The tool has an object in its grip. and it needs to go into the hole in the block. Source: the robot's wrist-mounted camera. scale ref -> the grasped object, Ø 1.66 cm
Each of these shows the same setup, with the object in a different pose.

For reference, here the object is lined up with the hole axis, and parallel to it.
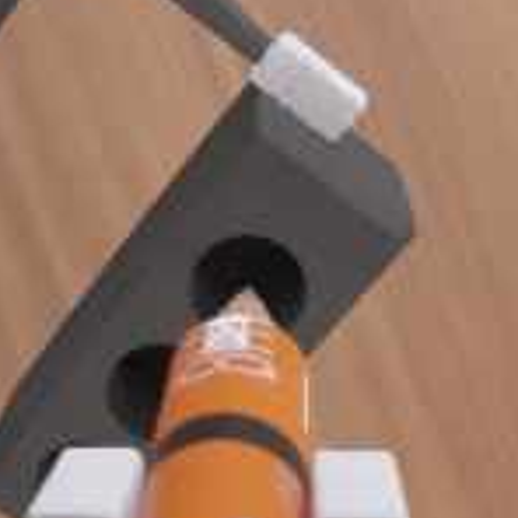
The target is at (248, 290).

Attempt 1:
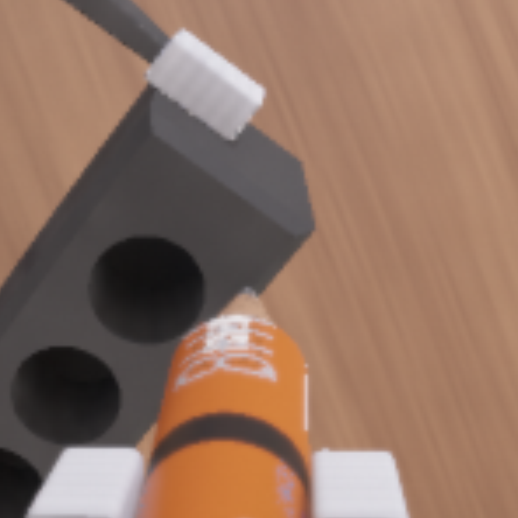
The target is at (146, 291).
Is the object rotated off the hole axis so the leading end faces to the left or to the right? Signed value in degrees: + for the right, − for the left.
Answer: 3
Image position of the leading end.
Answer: (247, 292)

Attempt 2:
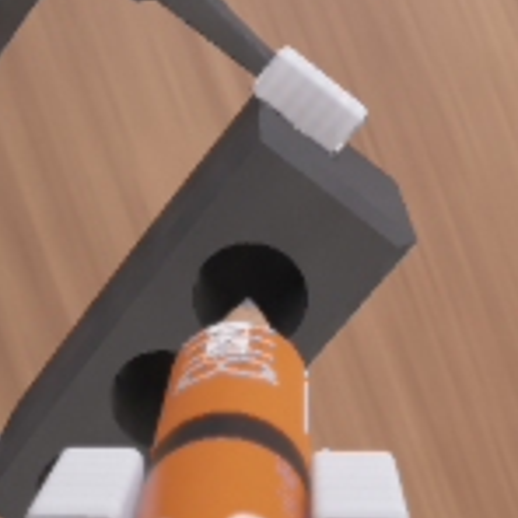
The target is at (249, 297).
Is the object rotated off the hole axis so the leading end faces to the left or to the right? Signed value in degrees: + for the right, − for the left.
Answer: 0
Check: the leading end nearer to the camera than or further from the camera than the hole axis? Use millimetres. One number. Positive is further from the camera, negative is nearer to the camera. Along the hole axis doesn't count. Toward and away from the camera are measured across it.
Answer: 0.0
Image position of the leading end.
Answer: (248, 304)

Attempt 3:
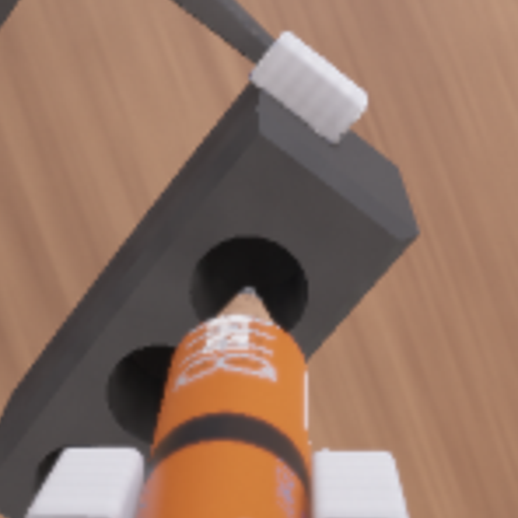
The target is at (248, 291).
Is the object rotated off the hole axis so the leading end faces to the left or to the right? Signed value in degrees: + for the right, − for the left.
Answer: 0
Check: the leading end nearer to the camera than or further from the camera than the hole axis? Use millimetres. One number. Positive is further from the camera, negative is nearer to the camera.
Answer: 0.0
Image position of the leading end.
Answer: (248, 291)

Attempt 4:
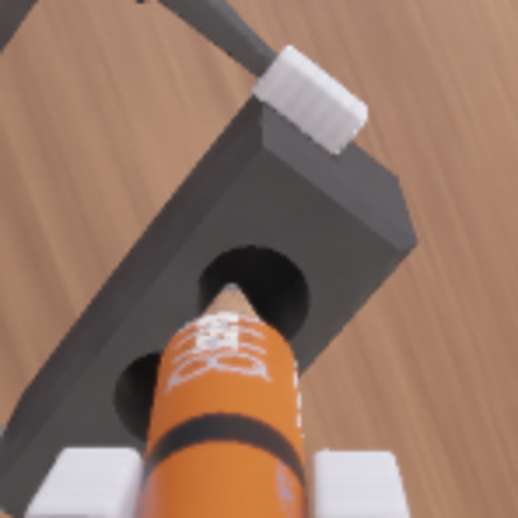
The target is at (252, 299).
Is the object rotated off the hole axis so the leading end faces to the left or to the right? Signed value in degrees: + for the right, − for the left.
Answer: -2
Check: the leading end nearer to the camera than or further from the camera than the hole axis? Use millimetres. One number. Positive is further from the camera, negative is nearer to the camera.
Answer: -3.2
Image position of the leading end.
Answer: (231, 288)

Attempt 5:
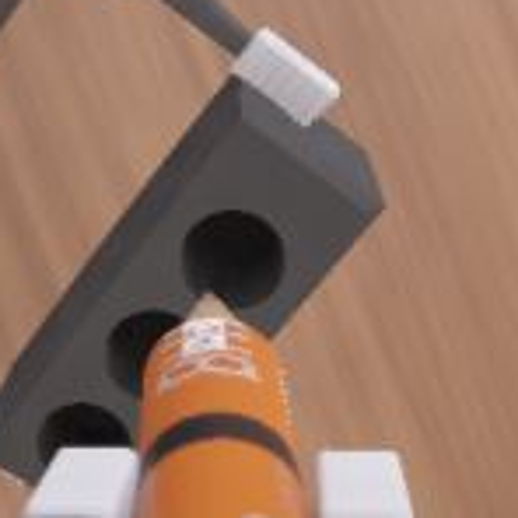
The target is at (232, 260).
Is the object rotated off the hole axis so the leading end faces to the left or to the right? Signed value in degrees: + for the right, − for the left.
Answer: -4
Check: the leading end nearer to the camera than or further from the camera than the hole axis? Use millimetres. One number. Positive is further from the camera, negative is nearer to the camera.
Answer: -0.8
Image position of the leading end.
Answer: (208, 297)
